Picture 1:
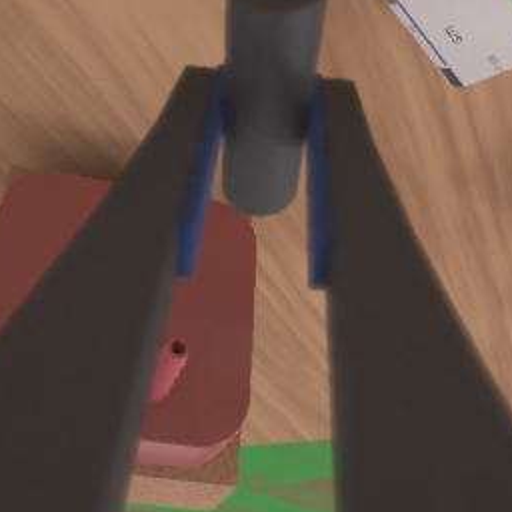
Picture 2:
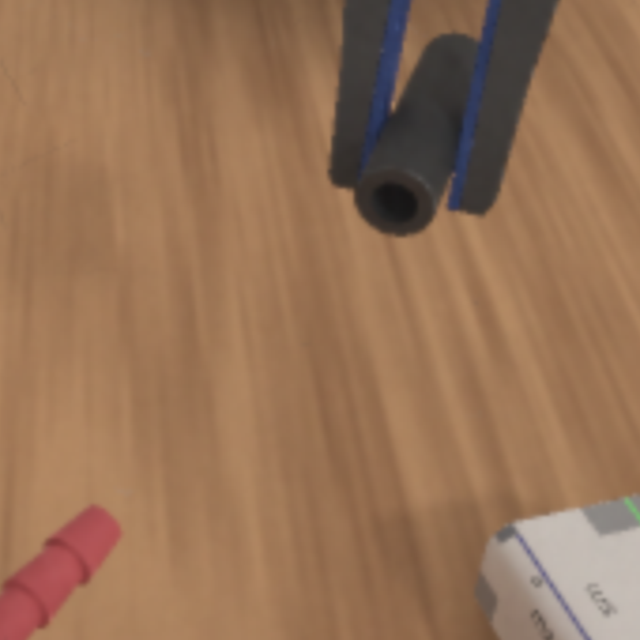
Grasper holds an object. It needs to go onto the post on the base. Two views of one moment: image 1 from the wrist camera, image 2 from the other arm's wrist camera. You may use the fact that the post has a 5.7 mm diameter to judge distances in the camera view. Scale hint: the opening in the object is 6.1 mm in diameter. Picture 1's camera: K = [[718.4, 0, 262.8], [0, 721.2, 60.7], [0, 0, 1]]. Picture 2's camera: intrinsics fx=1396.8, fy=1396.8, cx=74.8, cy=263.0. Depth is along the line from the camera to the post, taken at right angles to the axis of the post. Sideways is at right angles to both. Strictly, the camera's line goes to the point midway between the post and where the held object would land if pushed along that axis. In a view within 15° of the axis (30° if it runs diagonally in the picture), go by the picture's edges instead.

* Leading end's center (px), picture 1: (259, 184)
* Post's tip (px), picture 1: (178, 347)
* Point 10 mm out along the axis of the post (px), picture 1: (189, 328)
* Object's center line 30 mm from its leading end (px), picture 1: (273, 27)
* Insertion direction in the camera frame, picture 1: [-0.29, 0.65, 0.71]
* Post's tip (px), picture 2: (103, 523)
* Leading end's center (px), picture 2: (394, 203)
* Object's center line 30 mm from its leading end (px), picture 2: (445, 89)
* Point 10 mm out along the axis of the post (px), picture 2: (161, 463)
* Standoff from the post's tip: 63.5 mm
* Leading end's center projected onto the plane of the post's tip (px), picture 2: (91, 509)
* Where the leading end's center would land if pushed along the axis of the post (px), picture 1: (170, 351)

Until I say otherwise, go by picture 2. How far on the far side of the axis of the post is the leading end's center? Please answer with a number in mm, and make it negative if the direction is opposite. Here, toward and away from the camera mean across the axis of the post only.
-0.3

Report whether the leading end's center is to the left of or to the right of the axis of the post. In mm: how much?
Left, 1.8 mm

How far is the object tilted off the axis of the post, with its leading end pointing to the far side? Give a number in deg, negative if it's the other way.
-7
